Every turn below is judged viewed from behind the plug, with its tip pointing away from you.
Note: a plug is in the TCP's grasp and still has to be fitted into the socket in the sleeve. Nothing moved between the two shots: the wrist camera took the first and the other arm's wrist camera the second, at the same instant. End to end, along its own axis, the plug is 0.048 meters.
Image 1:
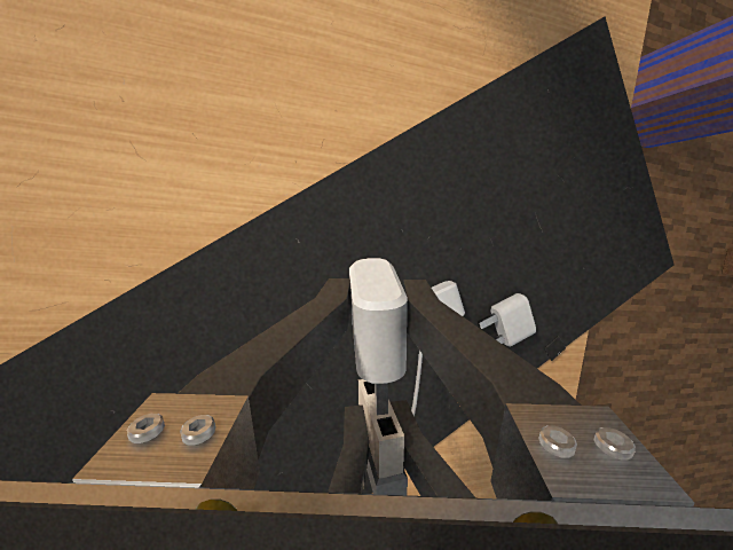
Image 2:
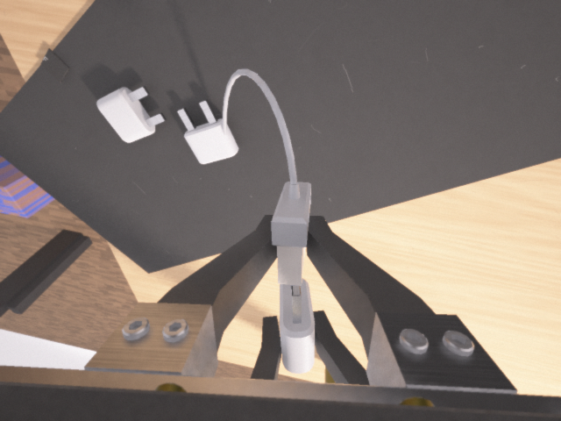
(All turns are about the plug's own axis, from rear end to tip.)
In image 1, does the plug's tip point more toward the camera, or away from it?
away
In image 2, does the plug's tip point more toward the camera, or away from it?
toward
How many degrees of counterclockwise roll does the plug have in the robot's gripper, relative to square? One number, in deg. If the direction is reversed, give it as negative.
7
